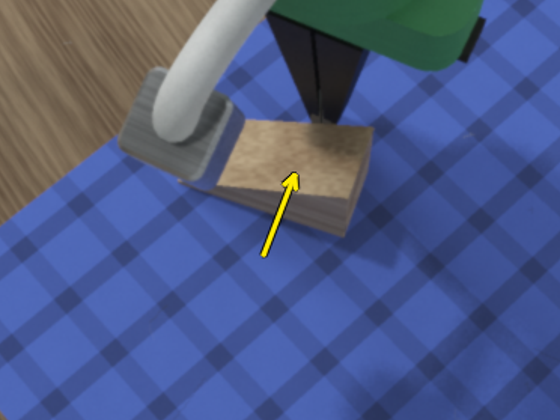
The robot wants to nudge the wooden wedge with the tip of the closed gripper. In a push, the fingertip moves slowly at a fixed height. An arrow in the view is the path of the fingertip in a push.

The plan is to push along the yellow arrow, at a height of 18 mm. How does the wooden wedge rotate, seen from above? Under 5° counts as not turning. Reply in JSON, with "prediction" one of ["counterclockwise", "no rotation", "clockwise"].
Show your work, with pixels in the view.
The push goes from [263, 254] to [294, 175].
In the view, it goes mostly up.
The center of mass is at [297, 171].
The push's line passes through the center of mass.
Pushing up, through the center of mass, slides it with almost no turn.
Answer: {"prediction": "no rotation"}
